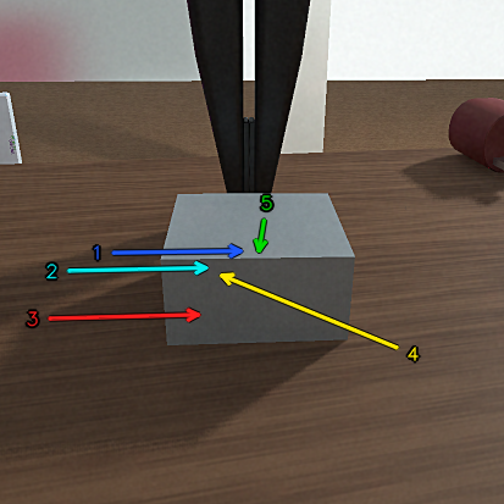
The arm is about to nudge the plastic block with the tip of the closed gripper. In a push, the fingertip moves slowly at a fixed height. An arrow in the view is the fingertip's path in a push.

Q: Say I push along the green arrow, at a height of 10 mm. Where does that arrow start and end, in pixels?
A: From (264, 220) to (259, 250)

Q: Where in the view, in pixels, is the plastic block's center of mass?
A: (256, 261)

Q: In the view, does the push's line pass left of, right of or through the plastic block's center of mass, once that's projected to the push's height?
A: Through it

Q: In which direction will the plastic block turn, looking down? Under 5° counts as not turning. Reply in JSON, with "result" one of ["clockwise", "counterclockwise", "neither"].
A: {"result": "neither"}
